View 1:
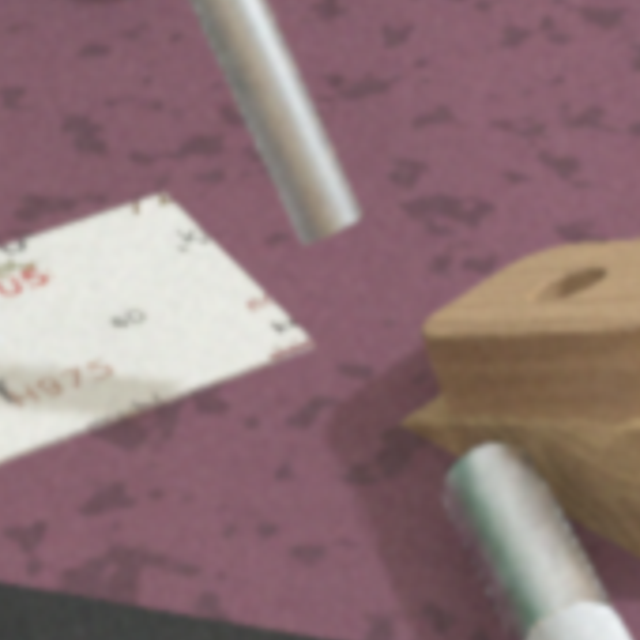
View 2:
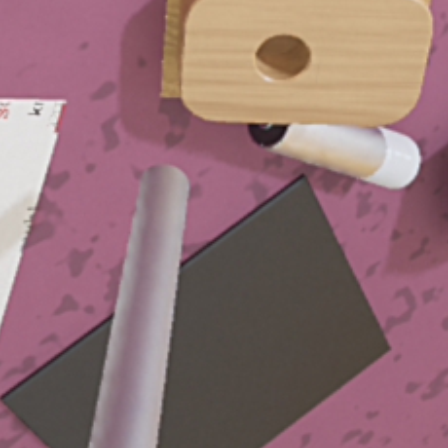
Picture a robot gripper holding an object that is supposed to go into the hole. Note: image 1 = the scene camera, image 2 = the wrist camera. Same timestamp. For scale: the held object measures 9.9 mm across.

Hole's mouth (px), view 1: (567, 284)
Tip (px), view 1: (332, 229)
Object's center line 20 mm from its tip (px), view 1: (274, 101)
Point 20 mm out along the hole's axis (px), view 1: (528, 154)
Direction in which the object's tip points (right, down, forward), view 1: [0.43, 0.83, 0.35]
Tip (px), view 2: (164, 183)
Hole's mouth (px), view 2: (282, 58)
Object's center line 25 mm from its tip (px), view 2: (150, 271)
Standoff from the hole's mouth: 18.4 mm
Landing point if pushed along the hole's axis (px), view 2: (160, 129)
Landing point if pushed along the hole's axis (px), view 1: (372, 343)
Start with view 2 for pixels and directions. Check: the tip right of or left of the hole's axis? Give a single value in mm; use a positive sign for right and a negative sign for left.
-27.8
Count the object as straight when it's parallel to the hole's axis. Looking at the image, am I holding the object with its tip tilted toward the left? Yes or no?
No
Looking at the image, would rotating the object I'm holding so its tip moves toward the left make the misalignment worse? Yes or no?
No
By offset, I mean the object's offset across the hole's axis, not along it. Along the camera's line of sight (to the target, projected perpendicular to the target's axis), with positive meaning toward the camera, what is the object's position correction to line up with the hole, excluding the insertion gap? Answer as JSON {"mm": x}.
{"mm": 13.9}
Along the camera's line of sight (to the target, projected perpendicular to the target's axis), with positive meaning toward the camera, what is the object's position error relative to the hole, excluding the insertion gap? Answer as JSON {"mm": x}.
{"mm": -13.9}
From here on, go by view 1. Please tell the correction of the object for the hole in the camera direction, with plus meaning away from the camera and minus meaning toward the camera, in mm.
-5.9 mm
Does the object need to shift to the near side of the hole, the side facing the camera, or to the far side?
near
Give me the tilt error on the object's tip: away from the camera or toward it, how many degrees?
Toward the camera, 6°
